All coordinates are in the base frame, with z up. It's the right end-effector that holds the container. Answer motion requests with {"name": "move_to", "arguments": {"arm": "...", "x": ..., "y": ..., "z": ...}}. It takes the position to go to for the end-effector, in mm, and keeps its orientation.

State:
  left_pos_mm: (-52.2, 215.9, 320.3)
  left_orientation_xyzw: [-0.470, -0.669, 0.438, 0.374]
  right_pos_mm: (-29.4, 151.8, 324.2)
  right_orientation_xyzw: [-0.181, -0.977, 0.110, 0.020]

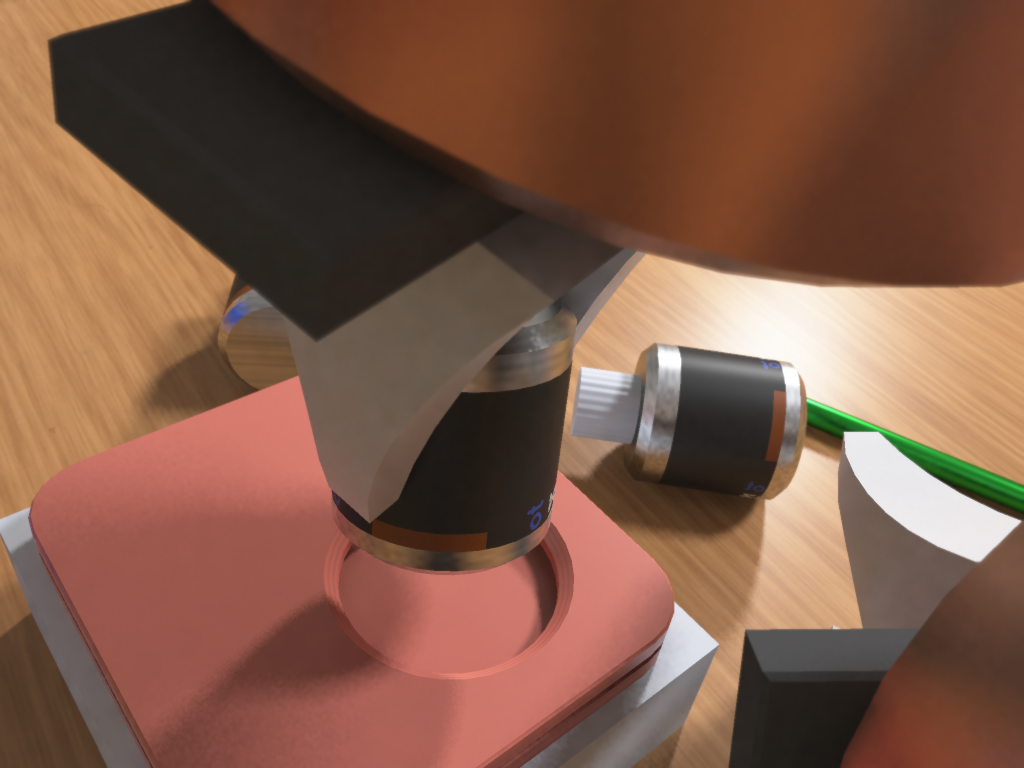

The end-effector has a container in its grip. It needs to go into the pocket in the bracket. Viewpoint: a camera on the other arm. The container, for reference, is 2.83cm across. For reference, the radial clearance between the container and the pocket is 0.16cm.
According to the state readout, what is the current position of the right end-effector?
(-29.4, 151.8, 324.2)

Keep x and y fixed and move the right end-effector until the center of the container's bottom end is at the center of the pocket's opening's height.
{"name": "move_to", "arguments": {"arm": "right", "x": -29.4, "y": 151.8, "z": 311.2}}
